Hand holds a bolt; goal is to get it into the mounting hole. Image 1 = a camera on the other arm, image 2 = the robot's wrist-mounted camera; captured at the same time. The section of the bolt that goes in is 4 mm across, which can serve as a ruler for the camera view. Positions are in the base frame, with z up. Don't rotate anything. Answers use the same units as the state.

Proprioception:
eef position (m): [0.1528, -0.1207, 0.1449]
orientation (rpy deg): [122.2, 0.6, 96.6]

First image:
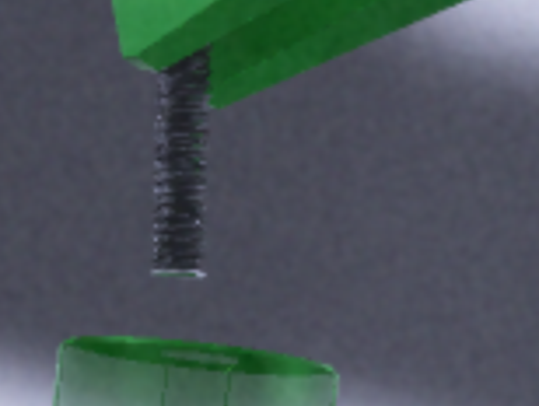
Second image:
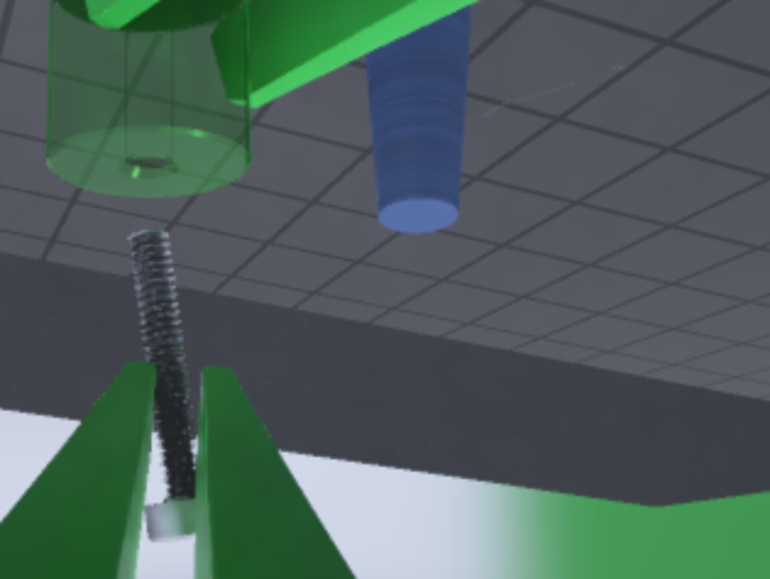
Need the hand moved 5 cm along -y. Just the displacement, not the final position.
[0.0000, -0.0500, 0.0000]
